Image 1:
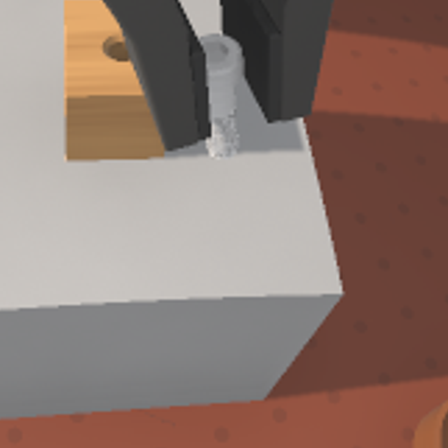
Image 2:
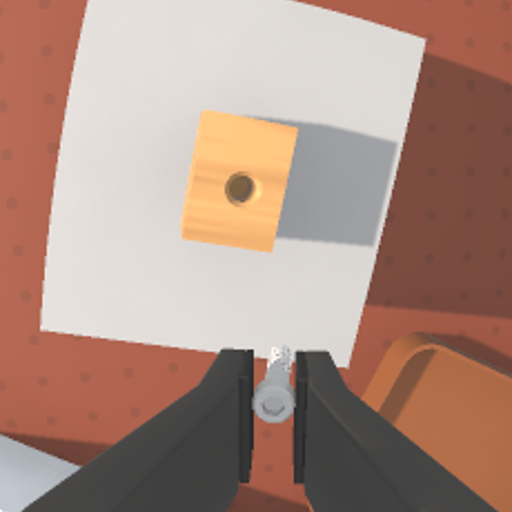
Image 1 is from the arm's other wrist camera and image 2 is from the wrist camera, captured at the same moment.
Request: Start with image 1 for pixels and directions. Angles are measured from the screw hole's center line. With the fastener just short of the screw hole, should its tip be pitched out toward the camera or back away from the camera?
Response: Out toward the camera
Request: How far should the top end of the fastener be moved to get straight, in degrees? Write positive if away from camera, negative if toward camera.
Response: +6°
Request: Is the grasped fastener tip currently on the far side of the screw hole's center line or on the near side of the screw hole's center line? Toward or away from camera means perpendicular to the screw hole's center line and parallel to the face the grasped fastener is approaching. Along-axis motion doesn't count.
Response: near side
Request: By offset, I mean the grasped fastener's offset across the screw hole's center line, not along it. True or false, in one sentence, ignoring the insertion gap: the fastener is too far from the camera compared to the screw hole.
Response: False, it is not too far from the camera.
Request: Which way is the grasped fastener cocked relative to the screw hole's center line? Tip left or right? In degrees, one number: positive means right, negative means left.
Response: 13
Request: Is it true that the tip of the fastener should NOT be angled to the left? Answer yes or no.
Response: no
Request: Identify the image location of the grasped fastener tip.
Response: (222,148)
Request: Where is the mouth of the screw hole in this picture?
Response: (122,47)
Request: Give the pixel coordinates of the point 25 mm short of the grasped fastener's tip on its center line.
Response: (214,66)
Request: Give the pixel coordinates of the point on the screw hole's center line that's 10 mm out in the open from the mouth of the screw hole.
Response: (126,16)
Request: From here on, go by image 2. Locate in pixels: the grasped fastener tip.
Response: (280,354)
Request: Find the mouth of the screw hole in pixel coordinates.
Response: (243,189)
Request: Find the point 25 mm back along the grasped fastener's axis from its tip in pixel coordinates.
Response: (274,398)
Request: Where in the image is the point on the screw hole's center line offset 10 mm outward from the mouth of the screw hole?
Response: (248,193)
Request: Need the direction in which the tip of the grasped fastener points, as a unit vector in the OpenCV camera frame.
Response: [0.04, -0.36, 0.93]
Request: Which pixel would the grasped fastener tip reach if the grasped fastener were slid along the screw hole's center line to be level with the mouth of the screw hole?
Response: (273,339)
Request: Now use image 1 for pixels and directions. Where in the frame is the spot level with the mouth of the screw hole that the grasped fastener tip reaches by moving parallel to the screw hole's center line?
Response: (212,181)
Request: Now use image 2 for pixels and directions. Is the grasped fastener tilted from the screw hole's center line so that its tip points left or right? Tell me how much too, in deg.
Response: right, 14 deg
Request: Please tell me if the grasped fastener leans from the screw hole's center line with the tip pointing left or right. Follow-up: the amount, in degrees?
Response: right, 14 deg
